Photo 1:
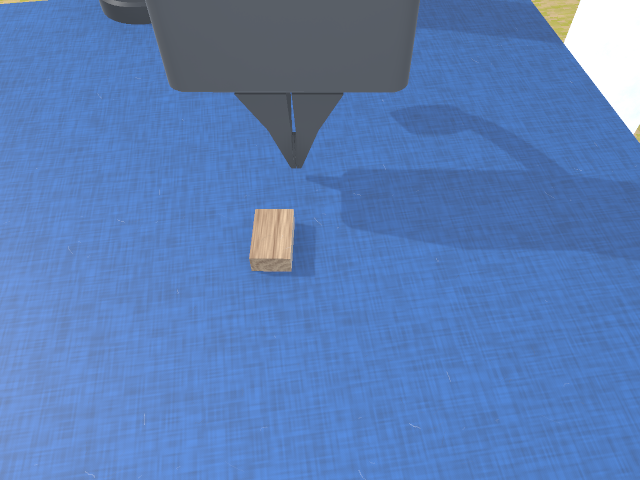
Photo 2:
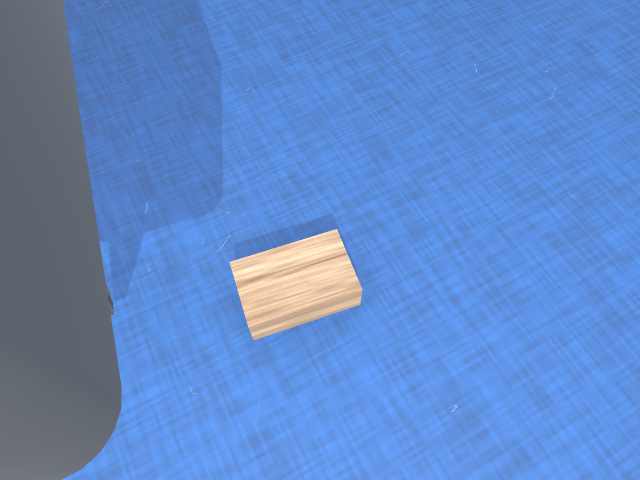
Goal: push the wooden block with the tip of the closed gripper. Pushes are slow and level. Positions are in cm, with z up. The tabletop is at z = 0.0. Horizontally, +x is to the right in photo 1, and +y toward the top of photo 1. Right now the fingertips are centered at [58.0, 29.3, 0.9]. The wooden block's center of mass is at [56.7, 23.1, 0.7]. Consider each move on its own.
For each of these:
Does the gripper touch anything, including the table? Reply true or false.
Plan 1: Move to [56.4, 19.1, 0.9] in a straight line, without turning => true
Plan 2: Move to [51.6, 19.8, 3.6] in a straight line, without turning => false
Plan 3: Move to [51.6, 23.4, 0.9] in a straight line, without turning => false
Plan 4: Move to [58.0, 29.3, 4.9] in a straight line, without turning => false
